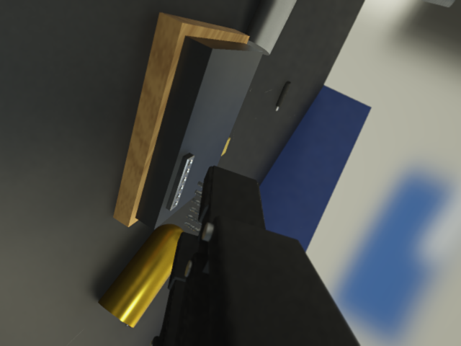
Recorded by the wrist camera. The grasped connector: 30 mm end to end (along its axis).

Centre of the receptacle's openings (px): (182, 184)
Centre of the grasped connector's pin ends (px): (191, 203)
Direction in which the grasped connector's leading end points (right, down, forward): [-0.87, -0.46, 0.21]
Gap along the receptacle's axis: 7.9 mm
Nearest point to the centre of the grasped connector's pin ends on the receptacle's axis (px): (195, 192)
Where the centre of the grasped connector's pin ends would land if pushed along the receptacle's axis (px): (178, 195)
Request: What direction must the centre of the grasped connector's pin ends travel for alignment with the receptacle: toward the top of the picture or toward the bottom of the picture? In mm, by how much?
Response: 5.8 mm up
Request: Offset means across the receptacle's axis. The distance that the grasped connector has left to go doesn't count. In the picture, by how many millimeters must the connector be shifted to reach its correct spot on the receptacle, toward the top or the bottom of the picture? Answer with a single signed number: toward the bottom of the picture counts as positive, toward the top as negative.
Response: -5.8 mm
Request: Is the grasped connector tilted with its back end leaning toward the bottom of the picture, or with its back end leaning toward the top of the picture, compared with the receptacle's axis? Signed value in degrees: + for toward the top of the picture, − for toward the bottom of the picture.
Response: 2
